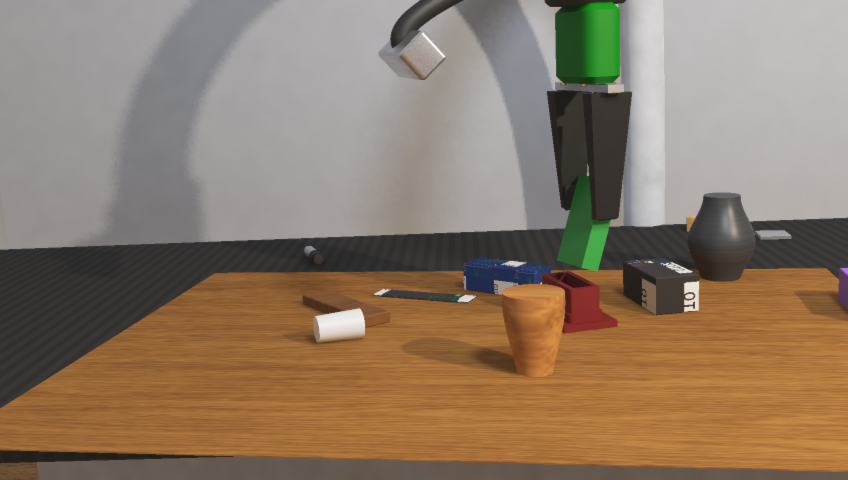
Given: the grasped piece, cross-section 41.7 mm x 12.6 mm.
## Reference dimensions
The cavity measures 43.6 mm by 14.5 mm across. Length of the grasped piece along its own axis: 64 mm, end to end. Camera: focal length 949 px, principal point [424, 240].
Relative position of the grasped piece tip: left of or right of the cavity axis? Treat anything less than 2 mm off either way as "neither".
right
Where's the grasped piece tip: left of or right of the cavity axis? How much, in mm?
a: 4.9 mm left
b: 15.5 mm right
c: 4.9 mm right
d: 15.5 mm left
c
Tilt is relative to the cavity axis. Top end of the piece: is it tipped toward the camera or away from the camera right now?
away
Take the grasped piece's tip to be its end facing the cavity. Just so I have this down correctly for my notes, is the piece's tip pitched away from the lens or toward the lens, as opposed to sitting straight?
Toward
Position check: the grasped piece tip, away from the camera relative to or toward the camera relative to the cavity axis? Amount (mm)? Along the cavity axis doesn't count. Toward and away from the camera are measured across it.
Can't tell exactly from this view: somewhere between 5.0 mm toward and 8.0 mm away. I'd look again from closer, or from another side.
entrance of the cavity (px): [569, 280]
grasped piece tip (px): [576, 265]
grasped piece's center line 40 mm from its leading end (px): [590, 211]
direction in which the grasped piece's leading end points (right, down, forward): [-0.25, 0.97, 0.04]
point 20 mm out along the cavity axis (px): [569, 252]
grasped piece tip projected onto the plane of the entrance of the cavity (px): [576, 279]
